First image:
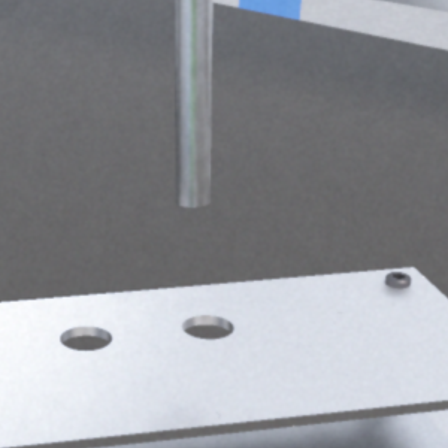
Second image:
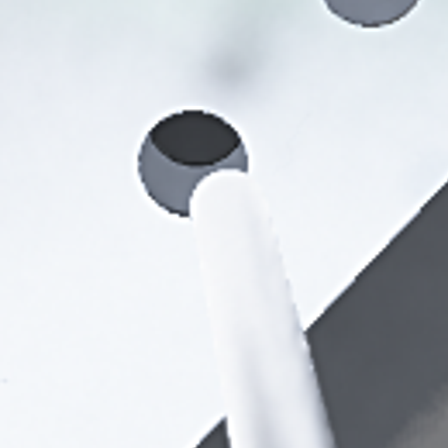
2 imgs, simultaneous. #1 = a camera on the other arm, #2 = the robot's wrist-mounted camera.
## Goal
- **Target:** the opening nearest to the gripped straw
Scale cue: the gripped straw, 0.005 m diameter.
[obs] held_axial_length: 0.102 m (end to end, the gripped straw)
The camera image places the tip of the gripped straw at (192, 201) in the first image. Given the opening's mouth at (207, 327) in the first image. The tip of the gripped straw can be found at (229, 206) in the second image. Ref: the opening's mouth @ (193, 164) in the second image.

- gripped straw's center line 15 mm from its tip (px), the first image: (193, 96)
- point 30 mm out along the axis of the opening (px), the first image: (219, 136)
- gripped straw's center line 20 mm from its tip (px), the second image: (248, 294)
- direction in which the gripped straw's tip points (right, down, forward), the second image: [-0.11, -0.29, 0.95]
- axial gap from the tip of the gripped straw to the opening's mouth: 20 mm
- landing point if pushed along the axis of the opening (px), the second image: (230, 139)
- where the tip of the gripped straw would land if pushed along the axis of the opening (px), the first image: (186, 326)
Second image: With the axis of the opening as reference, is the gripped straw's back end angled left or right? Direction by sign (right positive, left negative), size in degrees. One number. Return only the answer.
4
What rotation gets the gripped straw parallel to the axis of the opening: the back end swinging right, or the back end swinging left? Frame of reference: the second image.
left
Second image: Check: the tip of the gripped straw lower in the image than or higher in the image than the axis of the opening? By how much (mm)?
2 mm higher
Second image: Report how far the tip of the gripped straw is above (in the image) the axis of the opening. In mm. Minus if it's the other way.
2
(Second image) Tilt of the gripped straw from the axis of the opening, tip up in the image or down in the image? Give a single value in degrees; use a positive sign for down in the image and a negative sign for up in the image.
-1
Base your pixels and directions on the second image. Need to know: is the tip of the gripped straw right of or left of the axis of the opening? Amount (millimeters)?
3 mm right
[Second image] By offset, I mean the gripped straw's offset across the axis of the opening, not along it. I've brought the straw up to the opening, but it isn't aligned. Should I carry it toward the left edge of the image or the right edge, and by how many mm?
The left edge, 3 mm
